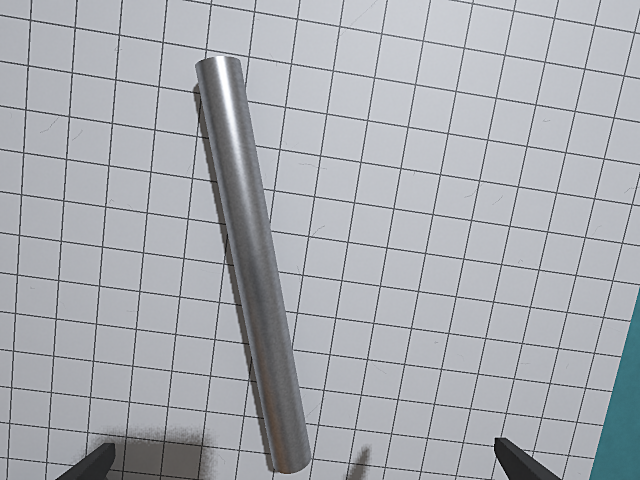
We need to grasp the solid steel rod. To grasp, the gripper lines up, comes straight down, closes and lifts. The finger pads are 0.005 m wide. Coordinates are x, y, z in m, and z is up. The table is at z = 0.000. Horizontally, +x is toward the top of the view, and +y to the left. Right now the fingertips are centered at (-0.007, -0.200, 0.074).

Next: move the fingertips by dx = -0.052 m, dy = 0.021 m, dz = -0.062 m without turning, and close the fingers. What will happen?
It slips out of the fingers as they lift.

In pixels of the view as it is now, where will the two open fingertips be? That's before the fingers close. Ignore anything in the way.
(143, 466) and (373, 462)

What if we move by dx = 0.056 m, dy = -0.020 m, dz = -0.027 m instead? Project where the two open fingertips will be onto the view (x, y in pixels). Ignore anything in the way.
(211, 225) and (527, 225)

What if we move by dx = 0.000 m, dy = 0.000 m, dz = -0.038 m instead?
(166, 379) and (445, 376)
